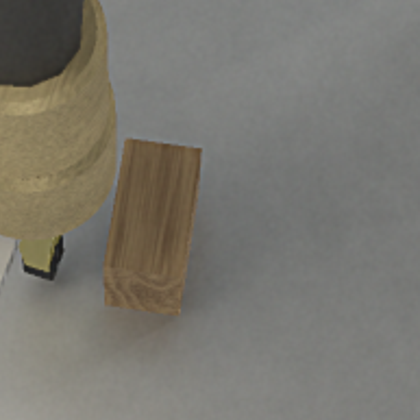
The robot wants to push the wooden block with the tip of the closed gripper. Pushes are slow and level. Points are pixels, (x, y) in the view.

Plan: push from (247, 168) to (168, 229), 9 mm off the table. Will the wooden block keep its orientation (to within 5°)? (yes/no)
no
